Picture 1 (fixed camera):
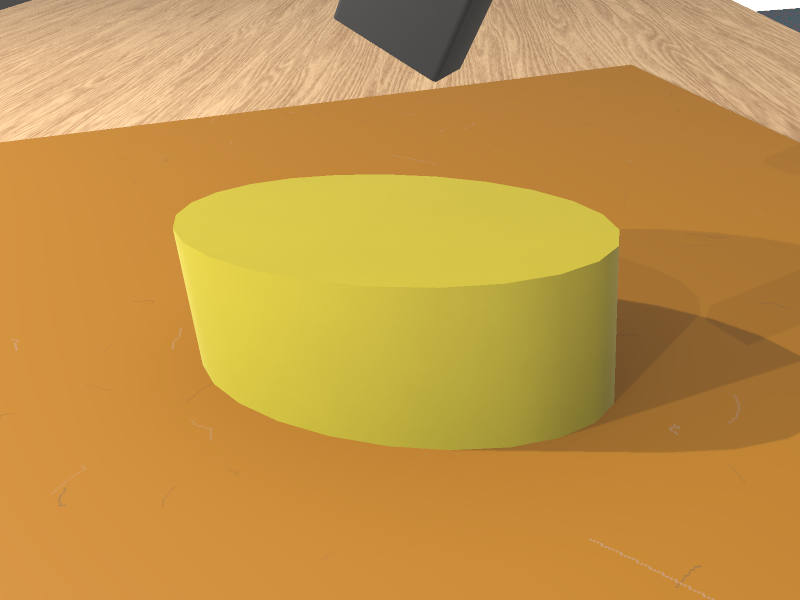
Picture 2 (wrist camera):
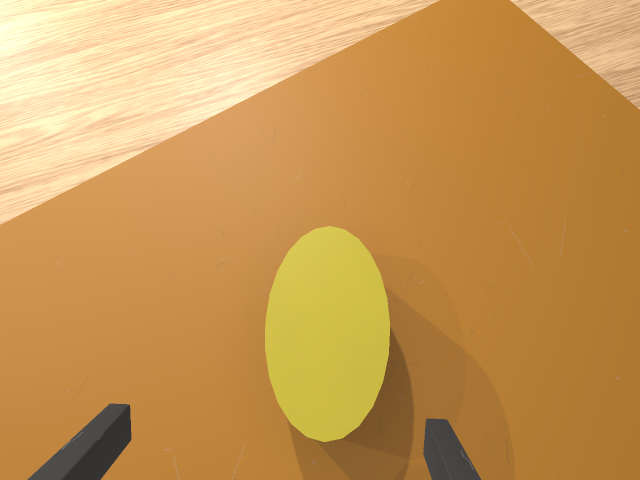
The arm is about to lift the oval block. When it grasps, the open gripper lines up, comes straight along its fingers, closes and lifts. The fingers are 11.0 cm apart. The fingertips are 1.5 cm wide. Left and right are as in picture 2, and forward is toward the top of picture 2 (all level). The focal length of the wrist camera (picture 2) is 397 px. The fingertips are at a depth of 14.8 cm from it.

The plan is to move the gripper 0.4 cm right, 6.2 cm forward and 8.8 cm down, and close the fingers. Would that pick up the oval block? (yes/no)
yes

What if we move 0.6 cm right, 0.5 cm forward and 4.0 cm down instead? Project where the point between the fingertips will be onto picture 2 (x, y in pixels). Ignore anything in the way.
(298, 412)

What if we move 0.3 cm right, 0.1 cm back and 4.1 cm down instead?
(293, 424)
